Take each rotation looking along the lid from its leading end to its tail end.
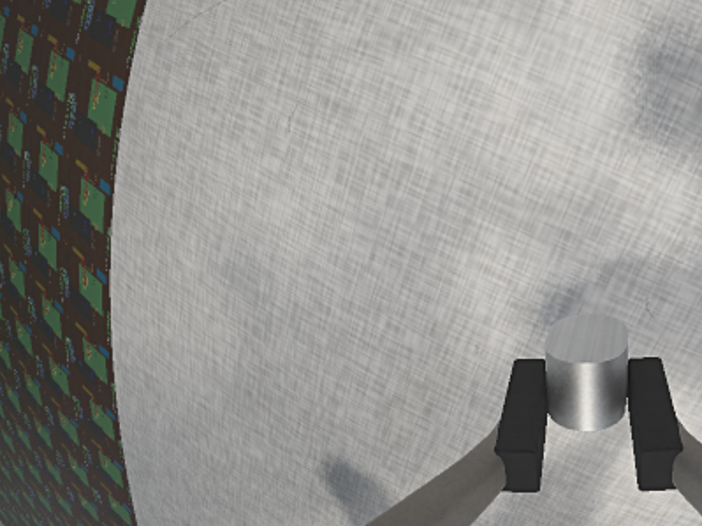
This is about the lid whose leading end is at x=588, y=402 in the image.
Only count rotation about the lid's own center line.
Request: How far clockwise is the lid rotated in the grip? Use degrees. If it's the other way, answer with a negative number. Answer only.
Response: -7
